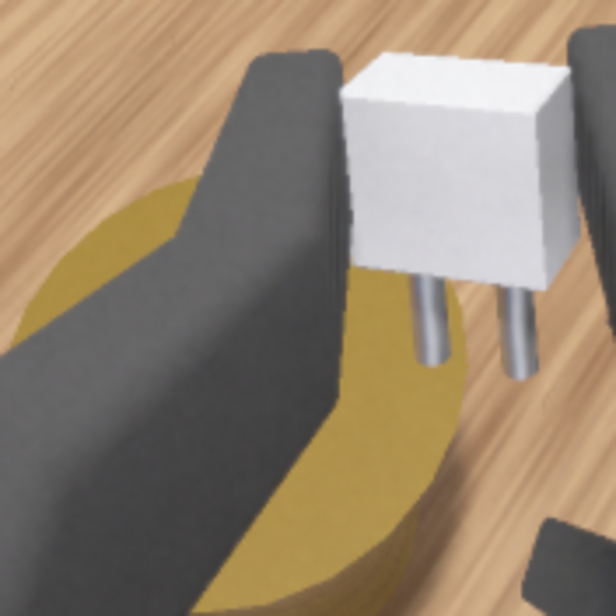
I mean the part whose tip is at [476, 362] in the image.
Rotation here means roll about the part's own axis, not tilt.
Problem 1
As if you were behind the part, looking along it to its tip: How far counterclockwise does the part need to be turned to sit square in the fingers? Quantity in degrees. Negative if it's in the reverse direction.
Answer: 24.0
